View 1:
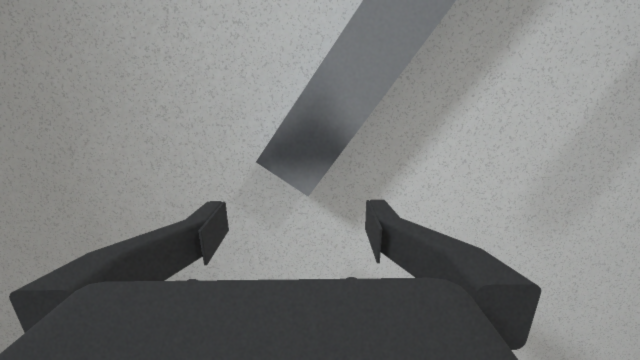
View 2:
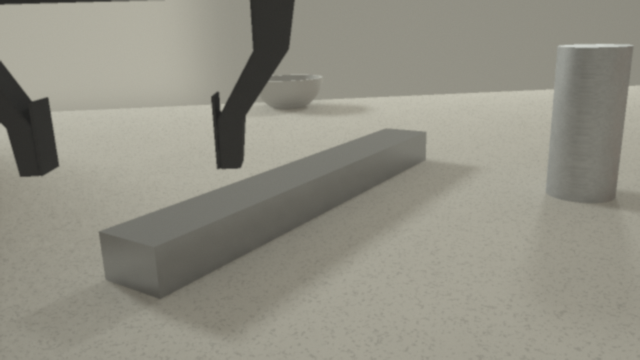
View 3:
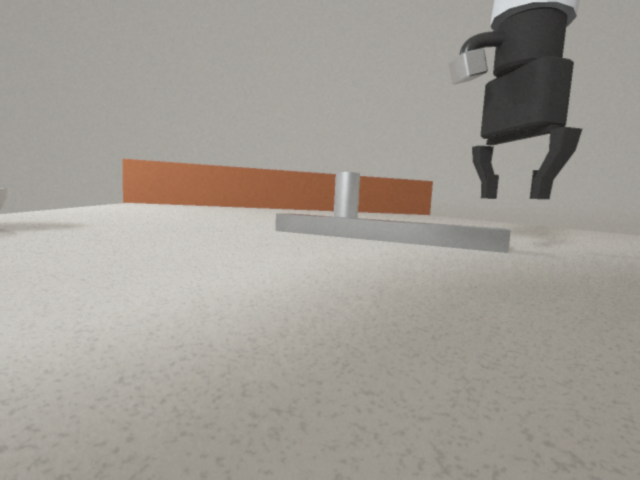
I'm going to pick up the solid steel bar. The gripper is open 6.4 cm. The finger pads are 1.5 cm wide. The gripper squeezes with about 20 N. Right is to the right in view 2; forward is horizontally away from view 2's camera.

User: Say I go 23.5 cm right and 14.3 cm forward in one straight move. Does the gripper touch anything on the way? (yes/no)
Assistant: yes
